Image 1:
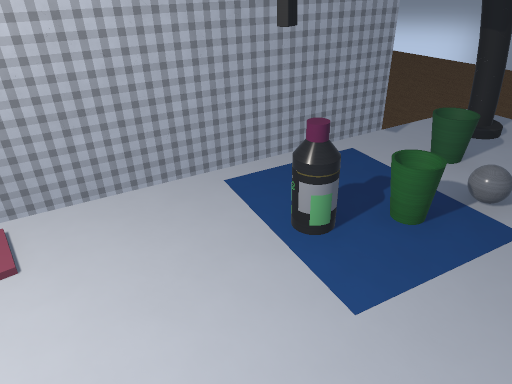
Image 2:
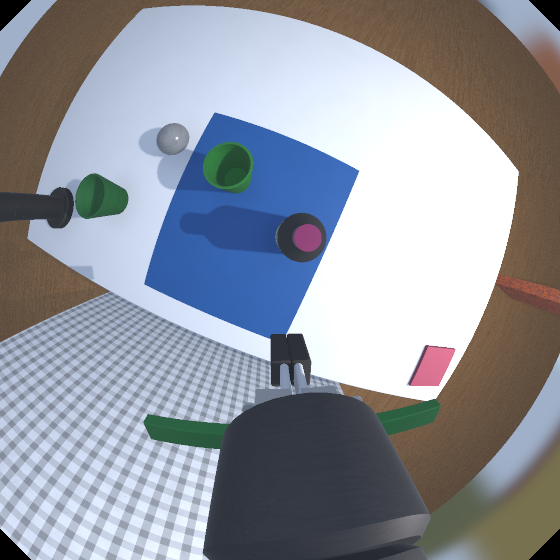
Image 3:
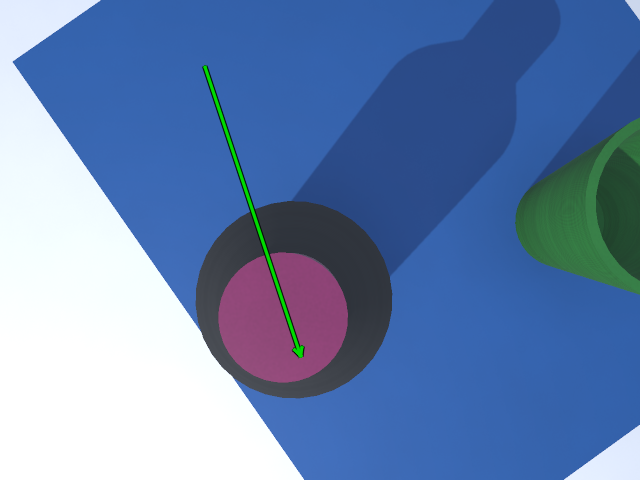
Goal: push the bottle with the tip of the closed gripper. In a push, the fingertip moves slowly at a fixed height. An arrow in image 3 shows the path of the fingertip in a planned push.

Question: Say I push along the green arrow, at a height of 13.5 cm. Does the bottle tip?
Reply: Yes
